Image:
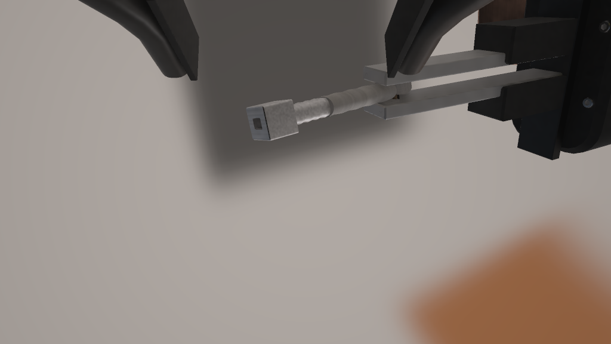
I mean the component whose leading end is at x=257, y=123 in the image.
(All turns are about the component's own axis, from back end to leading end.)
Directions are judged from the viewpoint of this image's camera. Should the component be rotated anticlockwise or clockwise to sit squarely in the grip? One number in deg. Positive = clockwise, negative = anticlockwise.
13
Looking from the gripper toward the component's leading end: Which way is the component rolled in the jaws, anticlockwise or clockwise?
Clockwise
